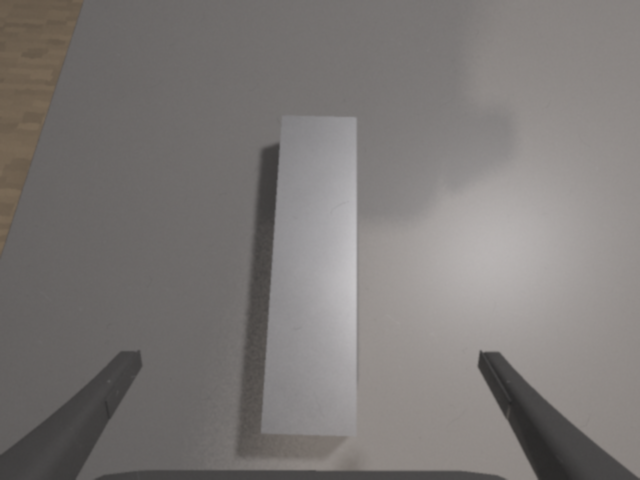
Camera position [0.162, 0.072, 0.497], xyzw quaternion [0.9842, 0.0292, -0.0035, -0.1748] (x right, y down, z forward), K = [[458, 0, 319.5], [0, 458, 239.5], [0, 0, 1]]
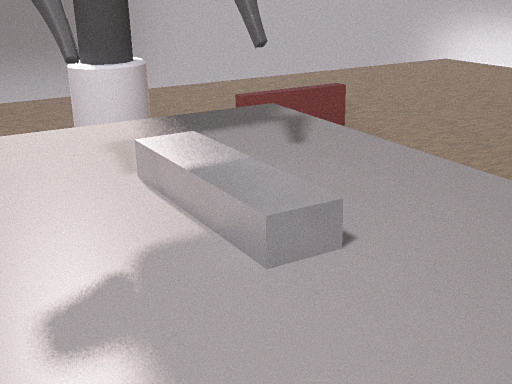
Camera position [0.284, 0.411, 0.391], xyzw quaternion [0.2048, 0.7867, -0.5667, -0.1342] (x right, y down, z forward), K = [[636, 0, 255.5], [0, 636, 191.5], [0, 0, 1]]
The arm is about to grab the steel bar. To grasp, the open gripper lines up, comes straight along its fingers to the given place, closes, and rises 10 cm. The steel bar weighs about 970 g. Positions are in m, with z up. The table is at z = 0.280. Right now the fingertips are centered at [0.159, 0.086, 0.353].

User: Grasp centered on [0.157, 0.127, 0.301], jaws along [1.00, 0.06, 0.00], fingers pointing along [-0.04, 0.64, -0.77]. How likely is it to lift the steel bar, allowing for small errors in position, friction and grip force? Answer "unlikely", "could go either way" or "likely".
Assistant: could go either way
